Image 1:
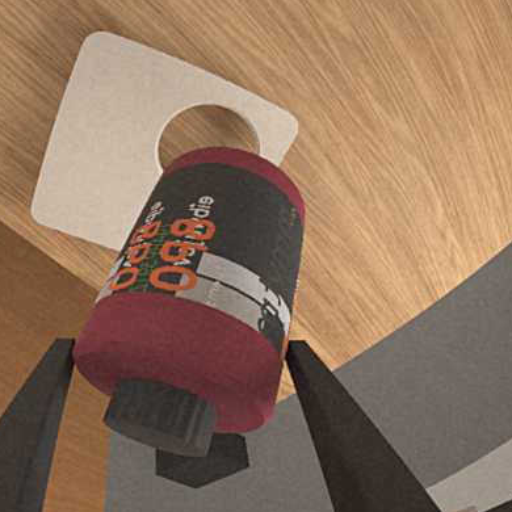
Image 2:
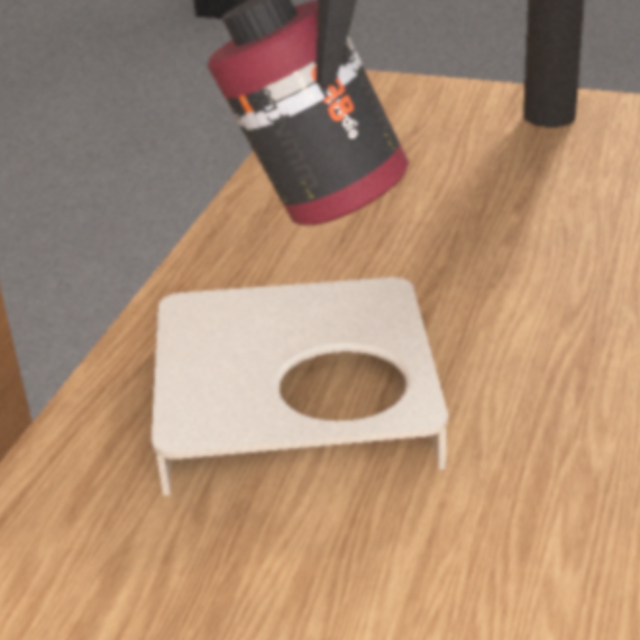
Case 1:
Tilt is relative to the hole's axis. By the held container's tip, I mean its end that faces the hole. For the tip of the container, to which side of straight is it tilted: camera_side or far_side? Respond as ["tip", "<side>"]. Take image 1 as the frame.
["tip", "camera_side"]
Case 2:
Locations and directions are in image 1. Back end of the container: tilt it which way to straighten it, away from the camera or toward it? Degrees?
Toward the camera, 11°
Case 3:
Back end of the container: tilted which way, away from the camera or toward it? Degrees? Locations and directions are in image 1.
Away from the camera, 11°
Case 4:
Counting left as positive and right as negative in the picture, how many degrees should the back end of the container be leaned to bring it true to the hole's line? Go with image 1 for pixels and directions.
-23°
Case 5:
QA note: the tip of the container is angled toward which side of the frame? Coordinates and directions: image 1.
Right
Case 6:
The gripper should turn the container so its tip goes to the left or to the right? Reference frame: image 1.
So the tip goes to the left.
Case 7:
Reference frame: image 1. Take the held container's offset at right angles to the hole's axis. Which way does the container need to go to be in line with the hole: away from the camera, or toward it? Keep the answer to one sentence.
It needs to go away from the camera.
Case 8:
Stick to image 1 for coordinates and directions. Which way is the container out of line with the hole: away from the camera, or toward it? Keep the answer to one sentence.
It is out of line toward the camera.
